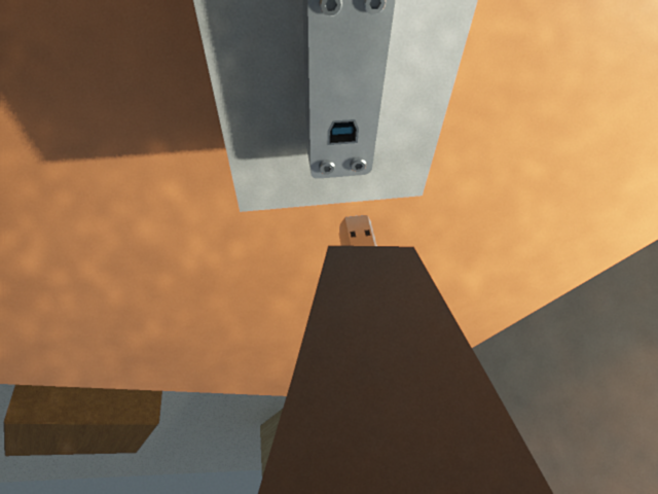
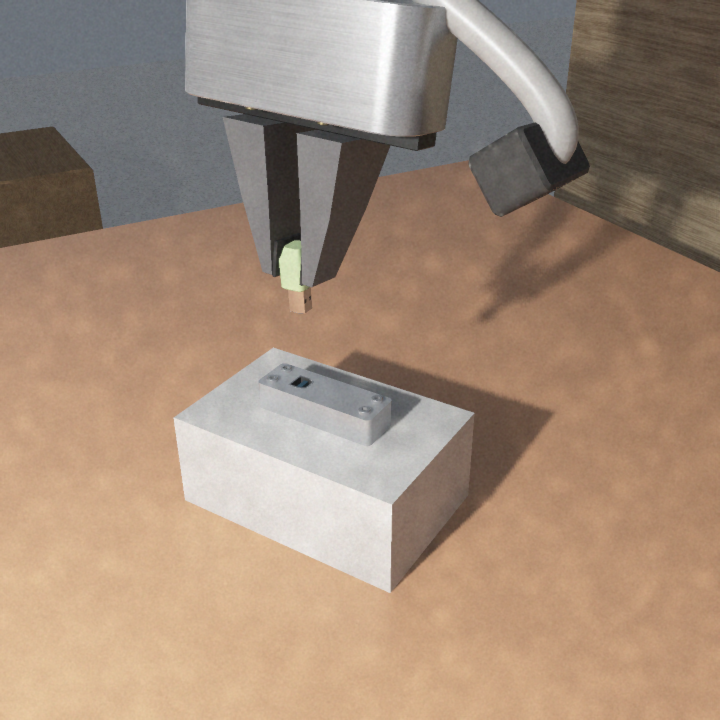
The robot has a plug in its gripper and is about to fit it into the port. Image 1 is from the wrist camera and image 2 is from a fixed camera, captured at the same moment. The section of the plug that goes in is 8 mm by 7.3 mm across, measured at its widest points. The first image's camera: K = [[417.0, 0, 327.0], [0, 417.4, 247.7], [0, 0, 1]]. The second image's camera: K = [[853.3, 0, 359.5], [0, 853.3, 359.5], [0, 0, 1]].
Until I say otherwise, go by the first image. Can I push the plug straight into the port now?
Not yet. Tilt the plug's tail end 3 degrees towards the camera, pivoting on its tip. Shift the plug 2.9 mm right. Then slide it straight in.
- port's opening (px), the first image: (343, 132)
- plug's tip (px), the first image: (354, 224)
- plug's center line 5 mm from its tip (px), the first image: (358, 240)
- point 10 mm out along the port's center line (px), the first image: (348, 153)
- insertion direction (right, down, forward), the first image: [-0.14, -0.79, 0.60]
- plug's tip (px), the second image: (301, 309)
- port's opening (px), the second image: (302, 382)
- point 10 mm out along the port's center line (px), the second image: (301, 364)
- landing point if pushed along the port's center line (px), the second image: (305, 379)
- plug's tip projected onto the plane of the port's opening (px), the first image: (333, 134)
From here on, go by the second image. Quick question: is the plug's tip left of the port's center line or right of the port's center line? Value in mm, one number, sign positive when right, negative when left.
1.4
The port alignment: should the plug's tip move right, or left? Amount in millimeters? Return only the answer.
left, 1.4 mm
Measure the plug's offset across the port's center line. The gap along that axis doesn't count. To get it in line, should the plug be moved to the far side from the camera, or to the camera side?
To the camera side, 2.6 mm.
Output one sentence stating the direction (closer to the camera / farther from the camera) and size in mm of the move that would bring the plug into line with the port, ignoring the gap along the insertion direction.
Move it 2.6 mm closer to the camera.
